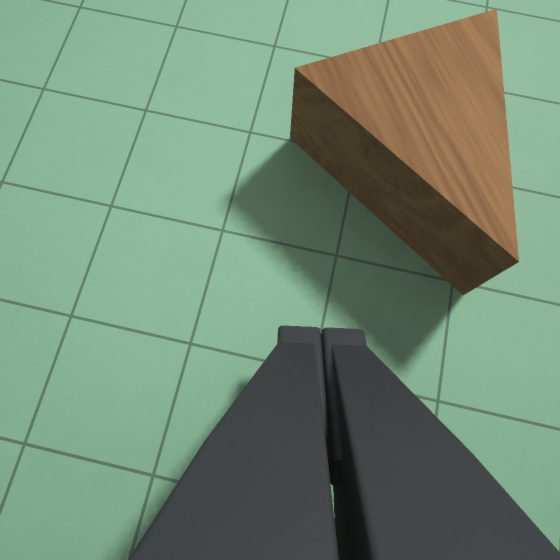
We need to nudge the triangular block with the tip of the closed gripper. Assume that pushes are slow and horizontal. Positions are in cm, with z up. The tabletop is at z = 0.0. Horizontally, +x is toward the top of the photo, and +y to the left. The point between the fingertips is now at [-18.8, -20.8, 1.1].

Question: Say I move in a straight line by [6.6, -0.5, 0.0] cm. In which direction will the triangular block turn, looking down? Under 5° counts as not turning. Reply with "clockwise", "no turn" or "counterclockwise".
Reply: clockwise

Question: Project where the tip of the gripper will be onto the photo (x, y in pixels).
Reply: [331, 83]

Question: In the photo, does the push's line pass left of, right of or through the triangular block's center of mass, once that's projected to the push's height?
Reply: Left of it
